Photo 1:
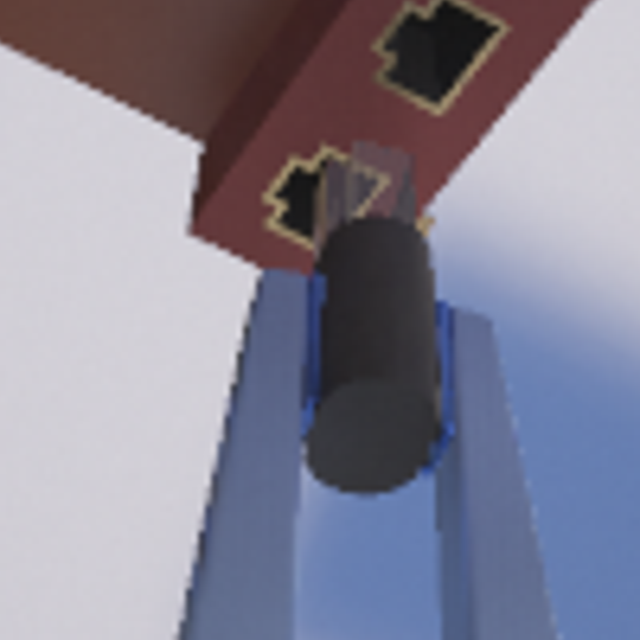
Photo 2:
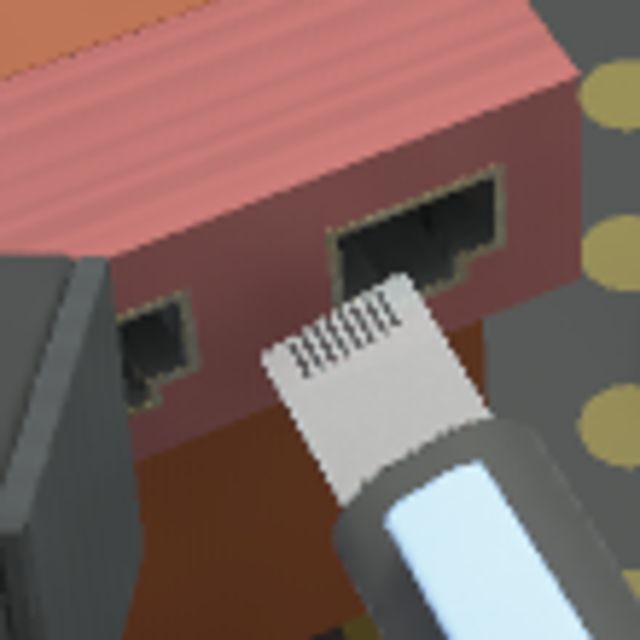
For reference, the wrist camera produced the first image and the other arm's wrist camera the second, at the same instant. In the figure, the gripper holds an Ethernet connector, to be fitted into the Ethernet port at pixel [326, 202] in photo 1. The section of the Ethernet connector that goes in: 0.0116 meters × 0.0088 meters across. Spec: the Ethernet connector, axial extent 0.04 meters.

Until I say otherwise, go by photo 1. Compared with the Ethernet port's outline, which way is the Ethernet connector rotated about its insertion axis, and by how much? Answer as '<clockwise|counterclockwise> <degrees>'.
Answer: counterclockwise 16
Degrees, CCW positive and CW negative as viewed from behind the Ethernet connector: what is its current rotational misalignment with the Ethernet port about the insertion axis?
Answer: 16°
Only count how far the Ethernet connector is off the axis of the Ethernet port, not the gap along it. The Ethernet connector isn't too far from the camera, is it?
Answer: No, it isn't.
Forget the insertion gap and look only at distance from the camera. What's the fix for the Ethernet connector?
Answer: Move it away from the camera.
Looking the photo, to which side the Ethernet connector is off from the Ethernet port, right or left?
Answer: Right
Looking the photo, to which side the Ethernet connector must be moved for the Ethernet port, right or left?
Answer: Left
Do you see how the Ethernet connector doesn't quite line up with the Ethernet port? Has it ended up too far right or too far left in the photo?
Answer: It's ended up too far right.
